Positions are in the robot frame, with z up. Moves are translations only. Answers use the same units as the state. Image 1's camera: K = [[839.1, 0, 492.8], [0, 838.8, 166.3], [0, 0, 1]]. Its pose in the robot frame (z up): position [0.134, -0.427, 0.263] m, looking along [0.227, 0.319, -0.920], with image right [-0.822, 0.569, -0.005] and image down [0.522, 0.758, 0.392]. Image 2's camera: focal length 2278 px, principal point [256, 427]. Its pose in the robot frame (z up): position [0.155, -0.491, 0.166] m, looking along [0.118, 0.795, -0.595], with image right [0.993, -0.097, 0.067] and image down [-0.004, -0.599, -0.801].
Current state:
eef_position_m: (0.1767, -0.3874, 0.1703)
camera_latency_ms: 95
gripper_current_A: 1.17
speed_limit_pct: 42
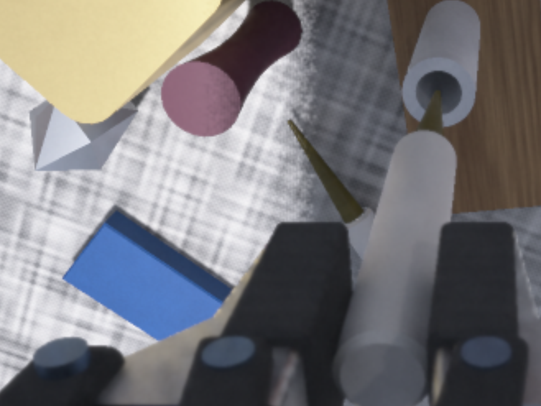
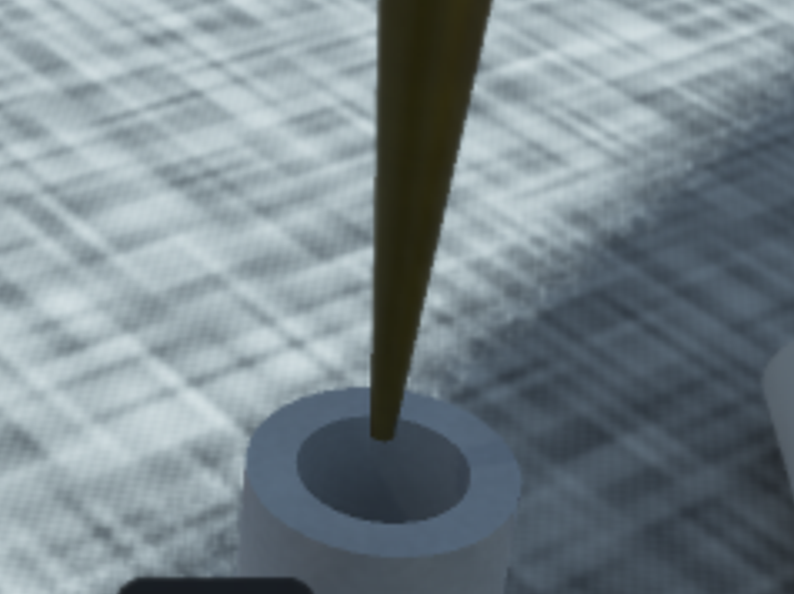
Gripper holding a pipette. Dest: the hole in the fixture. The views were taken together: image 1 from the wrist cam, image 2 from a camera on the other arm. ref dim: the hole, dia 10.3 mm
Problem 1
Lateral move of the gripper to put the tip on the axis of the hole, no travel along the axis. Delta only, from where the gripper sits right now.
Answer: (0.0005, 0.0008, 0.0000)
